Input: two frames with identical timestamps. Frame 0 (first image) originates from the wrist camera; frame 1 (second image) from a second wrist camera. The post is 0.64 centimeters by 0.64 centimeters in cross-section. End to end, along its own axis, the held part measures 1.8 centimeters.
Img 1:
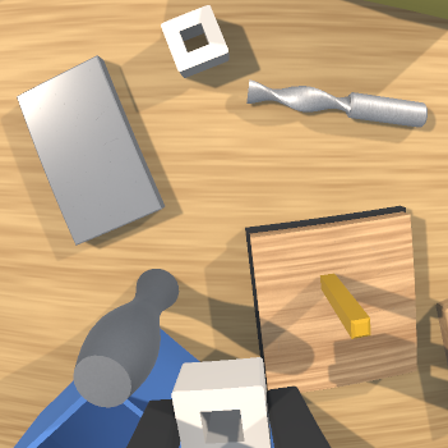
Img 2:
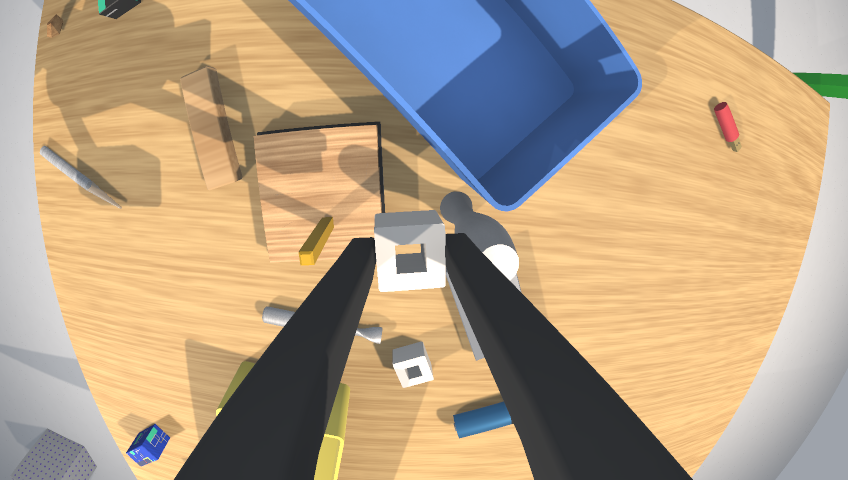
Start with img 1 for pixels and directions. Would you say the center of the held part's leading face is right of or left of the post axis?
Left

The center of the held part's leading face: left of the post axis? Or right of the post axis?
Left

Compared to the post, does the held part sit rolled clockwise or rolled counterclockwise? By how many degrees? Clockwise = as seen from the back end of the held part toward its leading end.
0 degrees

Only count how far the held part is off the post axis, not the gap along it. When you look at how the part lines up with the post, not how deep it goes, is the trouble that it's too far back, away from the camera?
Yes

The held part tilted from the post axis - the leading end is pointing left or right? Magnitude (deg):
Right, 2 degrees

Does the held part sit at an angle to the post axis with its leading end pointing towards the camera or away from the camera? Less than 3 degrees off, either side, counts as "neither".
neither
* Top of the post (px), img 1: (361,329)
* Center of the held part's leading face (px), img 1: (226,394)
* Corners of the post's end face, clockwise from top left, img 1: (354,324), (367,322), (368,334), (355,336)
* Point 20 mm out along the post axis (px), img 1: (379,354)
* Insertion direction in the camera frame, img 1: [0.01, 0.04, 1.00]
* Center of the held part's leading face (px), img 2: (407,240)
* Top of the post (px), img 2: (305,259)
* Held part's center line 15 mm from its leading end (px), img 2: (410,255)
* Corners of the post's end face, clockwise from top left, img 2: (300,254), (310,254), (311,263), (301,264)
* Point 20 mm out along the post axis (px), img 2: (294,278)
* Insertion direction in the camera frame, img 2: [-0.08, -0.30, 0.95]
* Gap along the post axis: 12 mm
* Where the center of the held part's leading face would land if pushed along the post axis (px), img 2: (405,231)
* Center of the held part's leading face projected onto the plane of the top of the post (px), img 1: (227,376)
